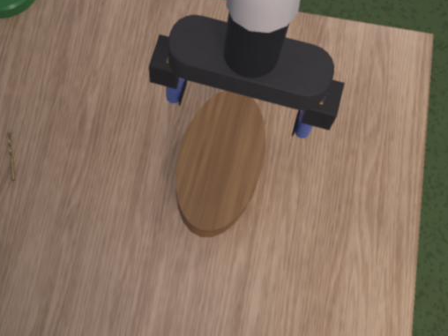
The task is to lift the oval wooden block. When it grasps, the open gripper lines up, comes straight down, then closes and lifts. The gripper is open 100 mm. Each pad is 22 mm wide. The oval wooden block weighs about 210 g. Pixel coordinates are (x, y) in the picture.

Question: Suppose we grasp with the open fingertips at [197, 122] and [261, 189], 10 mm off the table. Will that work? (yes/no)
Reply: no
